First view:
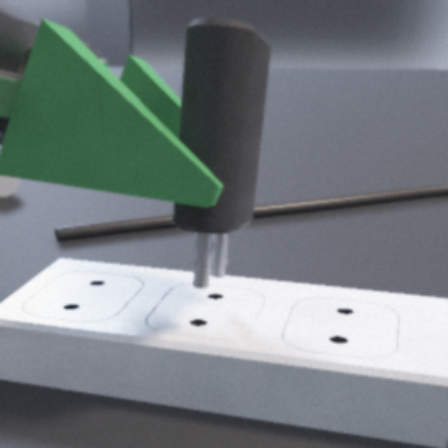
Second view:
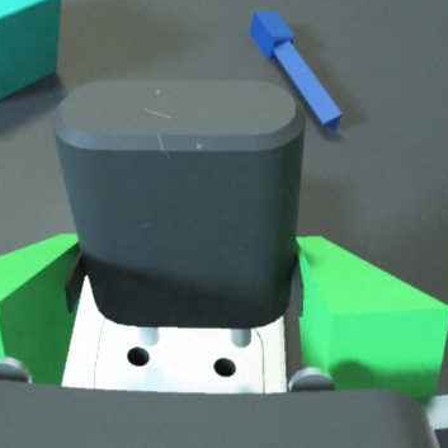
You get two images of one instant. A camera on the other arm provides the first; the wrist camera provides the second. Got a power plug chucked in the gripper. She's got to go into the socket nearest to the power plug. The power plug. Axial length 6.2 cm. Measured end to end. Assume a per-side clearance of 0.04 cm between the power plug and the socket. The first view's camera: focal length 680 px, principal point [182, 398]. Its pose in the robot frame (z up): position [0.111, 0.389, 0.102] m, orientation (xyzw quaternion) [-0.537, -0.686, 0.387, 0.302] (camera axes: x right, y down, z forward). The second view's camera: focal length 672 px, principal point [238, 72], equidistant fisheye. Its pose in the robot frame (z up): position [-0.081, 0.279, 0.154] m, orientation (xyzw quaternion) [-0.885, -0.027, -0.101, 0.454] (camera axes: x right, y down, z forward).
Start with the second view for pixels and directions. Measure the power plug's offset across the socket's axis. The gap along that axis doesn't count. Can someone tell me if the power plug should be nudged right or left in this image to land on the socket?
It should be nudged left.
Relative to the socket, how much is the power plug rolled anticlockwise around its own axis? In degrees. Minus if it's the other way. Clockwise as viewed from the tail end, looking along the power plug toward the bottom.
0
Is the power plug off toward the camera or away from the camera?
away from the camera
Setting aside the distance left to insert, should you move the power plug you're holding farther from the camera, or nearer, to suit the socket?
Nearer
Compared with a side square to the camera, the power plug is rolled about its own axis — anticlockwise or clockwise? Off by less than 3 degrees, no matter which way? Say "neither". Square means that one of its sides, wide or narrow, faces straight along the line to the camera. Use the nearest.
Clockwise
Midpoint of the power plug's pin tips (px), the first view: [209, 282]
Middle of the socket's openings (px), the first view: [207, 308]
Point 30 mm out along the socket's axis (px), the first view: [209, 202]
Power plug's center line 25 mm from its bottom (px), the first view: [217, 187]
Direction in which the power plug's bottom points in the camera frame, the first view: [-0.08, 0.94, 0.35]
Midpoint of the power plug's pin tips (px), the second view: [195, 340]
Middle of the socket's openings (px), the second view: [181, 362]
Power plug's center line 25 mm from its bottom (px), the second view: [189, 266]
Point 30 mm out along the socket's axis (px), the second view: [204, 284]
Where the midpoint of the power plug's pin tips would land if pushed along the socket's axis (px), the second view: [189, 360]
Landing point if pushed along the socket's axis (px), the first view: [208, 311]
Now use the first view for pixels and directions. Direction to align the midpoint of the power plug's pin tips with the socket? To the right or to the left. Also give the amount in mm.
0.4 mm left
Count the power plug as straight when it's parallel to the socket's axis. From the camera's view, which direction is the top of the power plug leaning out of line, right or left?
Right
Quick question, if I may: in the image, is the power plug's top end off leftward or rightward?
It is off 4° rightward.
